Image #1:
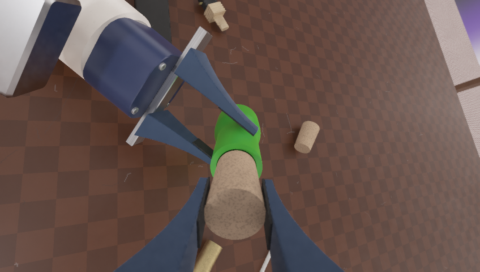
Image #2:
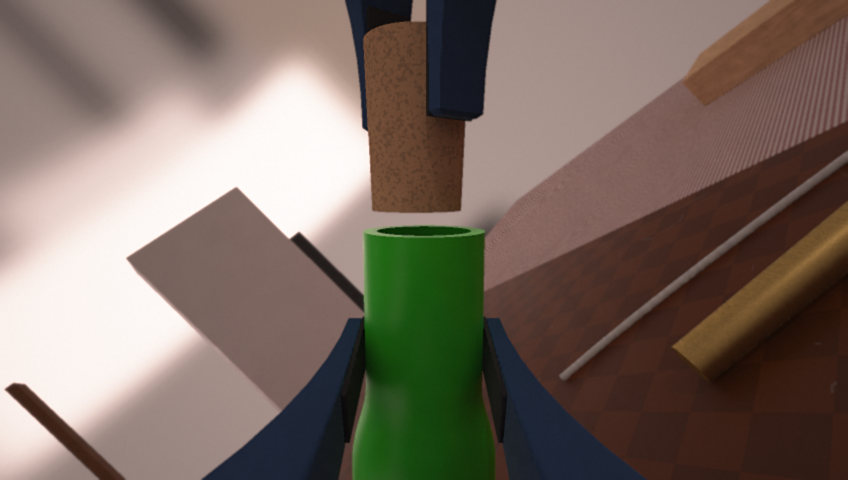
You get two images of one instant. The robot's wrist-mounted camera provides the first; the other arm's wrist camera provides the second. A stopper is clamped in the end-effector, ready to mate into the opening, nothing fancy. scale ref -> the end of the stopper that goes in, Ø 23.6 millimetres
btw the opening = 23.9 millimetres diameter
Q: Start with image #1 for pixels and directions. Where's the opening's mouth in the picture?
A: (236, 167)
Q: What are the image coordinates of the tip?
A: (236, 168)
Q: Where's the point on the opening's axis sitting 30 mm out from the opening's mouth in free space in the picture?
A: (235, 198)
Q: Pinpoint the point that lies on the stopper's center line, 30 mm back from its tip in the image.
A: (235, 200)
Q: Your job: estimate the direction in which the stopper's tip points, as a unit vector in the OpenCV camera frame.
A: [0.00, -0.34, 0.94]
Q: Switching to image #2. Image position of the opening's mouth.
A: (423, 230)
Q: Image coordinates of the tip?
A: (416, 210)
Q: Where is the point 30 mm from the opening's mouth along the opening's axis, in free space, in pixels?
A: (423, 108)
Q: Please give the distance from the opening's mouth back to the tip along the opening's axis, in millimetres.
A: 5 mm
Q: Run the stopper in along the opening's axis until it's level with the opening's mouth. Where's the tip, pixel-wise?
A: (416, 230)
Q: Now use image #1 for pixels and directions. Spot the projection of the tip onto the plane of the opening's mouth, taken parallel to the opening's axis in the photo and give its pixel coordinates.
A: (236, 164)
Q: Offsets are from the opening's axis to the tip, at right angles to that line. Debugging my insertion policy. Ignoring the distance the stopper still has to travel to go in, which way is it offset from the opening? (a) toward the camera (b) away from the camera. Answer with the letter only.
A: a
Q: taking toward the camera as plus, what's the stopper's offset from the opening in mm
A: +2 mm
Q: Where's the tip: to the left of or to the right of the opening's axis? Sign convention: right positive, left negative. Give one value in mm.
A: 0
